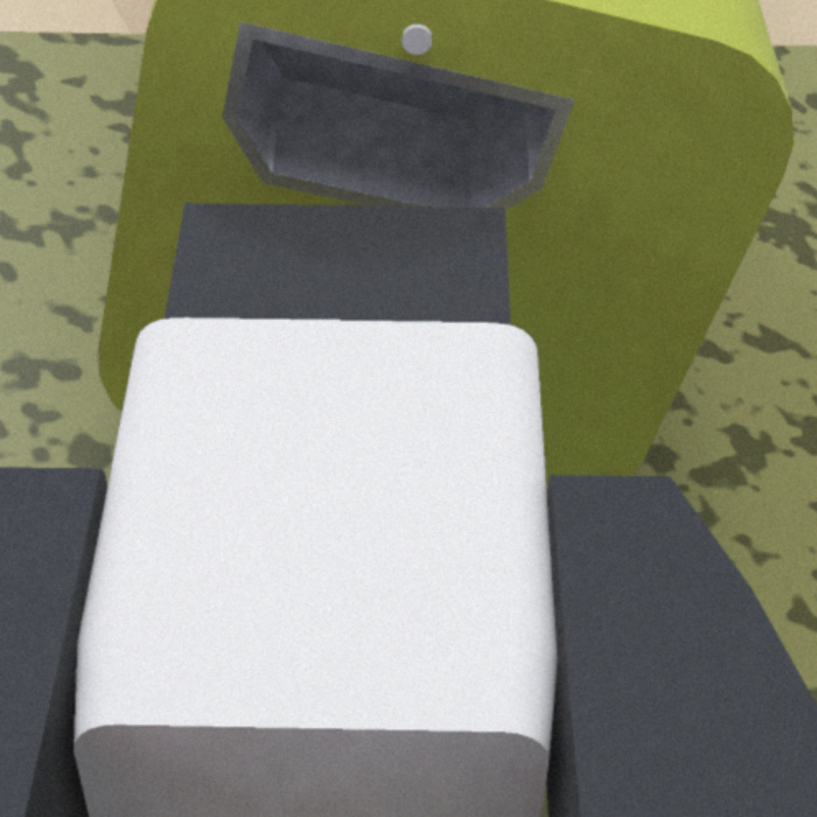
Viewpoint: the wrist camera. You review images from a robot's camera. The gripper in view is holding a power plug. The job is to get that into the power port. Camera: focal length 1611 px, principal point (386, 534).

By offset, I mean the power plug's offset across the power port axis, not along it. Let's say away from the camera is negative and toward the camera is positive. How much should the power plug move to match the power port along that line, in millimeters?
+3.9 mm
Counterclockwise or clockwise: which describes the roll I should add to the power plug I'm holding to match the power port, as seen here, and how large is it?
Clockwise, 14°.
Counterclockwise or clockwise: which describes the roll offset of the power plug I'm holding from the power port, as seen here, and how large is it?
Counterclockwise, 14°.
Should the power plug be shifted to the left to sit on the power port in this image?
No
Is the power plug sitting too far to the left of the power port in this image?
Yes
